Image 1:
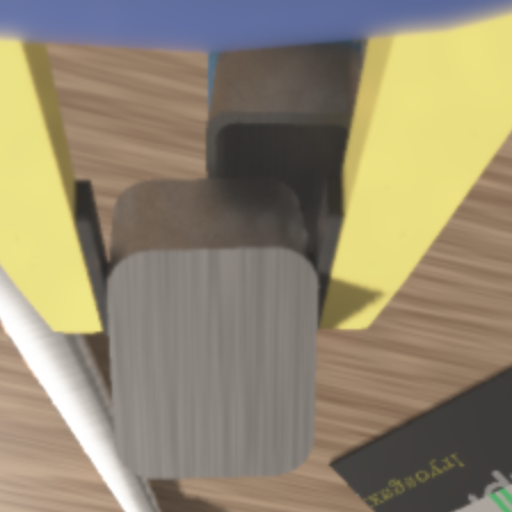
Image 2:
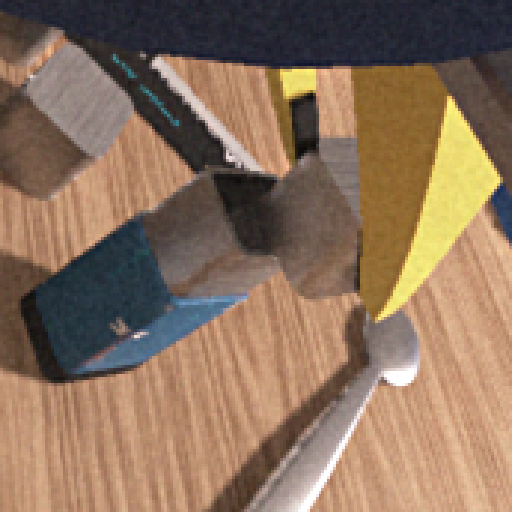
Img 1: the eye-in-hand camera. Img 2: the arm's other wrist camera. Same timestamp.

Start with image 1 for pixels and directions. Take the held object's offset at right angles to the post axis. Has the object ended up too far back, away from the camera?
Yes
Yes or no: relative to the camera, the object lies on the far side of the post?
Yes
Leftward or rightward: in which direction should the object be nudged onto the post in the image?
Rightward
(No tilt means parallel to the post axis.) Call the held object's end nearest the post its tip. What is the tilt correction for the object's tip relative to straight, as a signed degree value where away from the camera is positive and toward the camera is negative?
-10°
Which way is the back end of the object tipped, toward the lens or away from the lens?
Toward the lens
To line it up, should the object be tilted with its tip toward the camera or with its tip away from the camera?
Tilt it 10° with its tip toward the camera.
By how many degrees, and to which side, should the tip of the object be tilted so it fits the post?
5° to the right
